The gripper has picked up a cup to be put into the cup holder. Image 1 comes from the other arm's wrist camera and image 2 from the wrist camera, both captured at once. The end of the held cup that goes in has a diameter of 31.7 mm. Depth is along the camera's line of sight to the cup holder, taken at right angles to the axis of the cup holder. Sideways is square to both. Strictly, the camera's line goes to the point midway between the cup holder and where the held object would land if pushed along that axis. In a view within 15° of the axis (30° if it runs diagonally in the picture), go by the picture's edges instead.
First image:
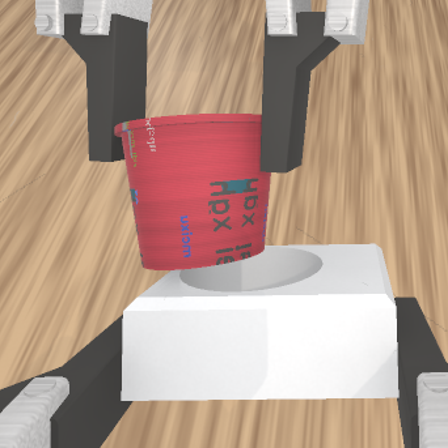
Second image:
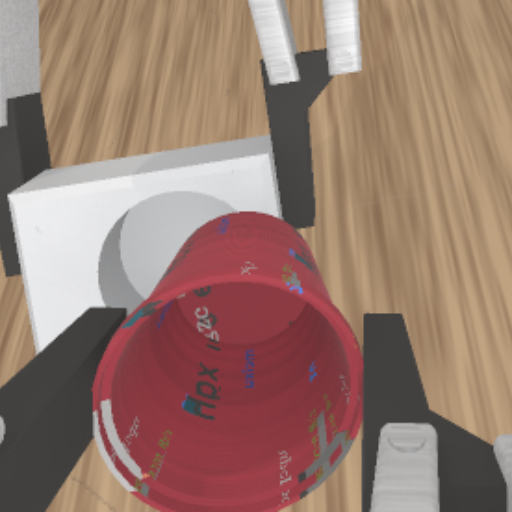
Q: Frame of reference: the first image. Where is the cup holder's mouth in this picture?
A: [253, 265]

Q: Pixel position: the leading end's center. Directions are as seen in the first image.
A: [205, 255]

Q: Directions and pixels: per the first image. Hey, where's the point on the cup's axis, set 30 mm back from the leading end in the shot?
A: [202, 146]

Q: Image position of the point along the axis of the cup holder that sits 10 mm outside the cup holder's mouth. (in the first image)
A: [253, 227]

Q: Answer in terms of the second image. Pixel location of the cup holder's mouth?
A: [181, 272]

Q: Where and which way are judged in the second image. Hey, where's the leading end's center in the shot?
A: [244, 279]

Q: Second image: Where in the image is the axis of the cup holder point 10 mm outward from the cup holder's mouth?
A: [170, 294]

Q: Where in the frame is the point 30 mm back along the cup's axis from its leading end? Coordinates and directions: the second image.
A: [235, 374]

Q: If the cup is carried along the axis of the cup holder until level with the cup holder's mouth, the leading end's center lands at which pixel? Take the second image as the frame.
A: [245, 275]

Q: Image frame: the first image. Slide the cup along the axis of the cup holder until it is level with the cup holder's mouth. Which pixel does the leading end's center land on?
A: [205, 262]

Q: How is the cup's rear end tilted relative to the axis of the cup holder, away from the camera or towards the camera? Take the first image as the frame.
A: Away

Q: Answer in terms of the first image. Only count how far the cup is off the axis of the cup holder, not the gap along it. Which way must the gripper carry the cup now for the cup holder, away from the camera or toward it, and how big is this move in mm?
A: Toward the camera, 6.8 mm.

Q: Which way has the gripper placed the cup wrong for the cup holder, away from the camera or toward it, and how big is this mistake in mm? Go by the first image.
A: Away from the camera, 6.8 mm.

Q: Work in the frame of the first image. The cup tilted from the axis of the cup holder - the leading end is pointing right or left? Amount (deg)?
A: Right, 2.2°

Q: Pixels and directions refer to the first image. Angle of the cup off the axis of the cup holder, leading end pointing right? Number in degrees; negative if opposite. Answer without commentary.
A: 2.2
